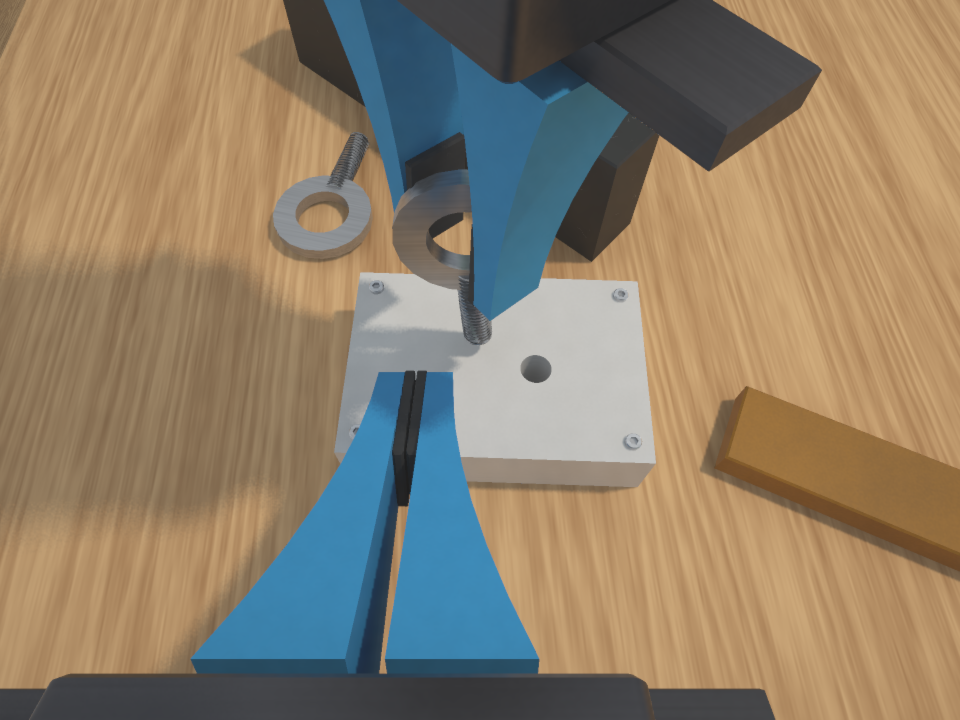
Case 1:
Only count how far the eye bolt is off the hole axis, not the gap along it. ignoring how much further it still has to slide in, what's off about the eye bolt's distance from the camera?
it's too far

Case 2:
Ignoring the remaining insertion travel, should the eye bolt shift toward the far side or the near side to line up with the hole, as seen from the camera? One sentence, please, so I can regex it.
It should shift toward the near side.

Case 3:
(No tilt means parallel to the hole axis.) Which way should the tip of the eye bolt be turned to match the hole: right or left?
Left

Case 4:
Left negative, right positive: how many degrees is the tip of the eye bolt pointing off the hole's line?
4.7°

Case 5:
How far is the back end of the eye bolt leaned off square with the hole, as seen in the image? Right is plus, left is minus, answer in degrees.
-4.7°

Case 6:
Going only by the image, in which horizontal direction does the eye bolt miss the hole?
Leftward

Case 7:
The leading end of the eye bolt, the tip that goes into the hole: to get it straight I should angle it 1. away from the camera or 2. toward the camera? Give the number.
1
